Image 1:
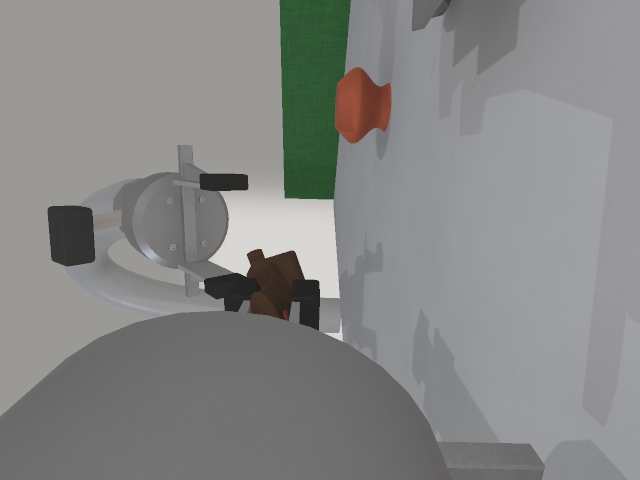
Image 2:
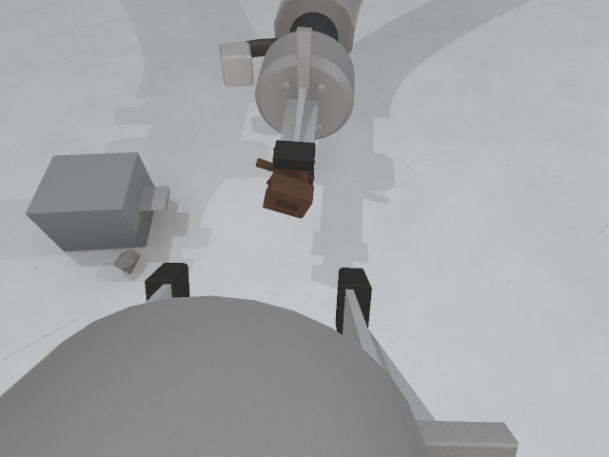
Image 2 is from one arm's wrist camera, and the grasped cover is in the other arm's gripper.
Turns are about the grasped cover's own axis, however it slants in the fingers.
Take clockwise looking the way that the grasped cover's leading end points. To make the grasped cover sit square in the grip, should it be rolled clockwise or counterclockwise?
clockwise
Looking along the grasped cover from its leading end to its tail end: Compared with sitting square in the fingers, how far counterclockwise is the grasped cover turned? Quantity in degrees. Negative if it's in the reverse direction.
-19
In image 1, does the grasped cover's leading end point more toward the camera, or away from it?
away
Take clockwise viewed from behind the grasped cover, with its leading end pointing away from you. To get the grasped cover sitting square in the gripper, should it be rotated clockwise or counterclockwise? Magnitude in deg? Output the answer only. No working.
19° clockwise
